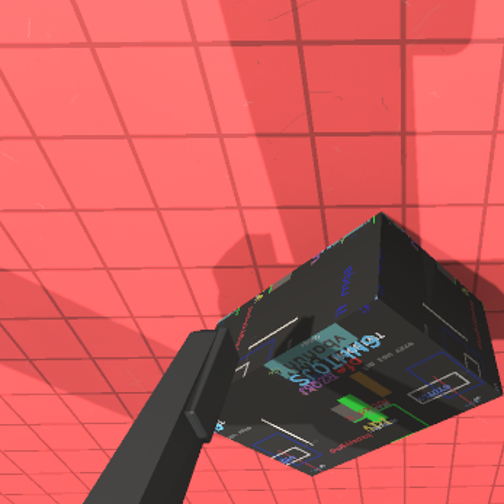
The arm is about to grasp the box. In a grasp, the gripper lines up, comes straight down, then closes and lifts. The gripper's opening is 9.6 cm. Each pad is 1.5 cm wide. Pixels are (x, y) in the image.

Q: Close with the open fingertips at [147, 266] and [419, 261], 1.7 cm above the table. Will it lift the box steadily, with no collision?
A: No.
